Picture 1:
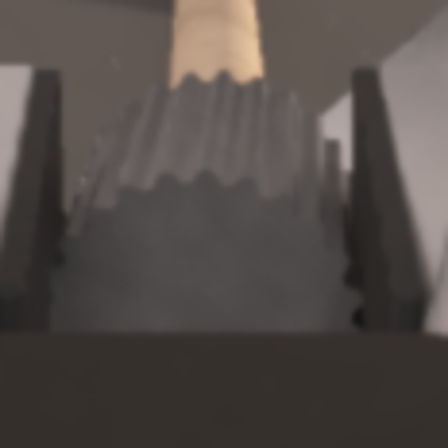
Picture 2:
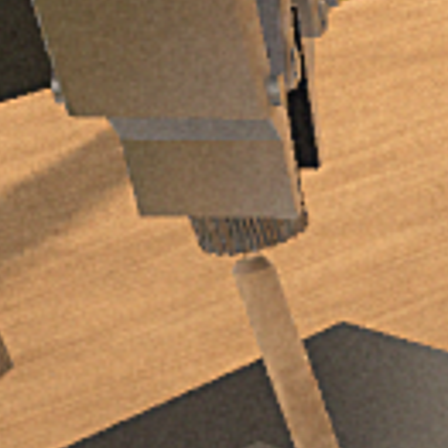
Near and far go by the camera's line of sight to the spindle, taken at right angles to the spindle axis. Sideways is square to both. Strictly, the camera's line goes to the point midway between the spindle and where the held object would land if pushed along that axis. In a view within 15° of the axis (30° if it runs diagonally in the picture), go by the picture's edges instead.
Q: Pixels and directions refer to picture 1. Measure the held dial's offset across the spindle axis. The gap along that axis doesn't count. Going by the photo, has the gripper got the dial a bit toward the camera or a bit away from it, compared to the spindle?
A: A bit away from the camera, 2 mm.
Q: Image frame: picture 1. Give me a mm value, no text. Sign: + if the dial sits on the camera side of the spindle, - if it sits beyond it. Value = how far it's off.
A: -2
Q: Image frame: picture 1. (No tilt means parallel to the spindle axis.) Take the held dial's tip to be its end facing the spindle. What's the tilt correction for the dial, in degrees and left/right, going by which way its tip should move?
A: 3° left
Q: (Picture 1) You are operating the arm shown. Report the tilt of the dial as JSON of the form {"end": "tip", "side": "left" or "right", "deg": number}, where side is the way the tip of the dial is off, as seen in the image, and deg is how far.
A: {"end": "tip", "side": "right", "deg": 3}
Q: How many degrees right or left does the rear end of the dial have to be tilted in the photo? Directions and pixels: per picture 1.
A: 3° right.
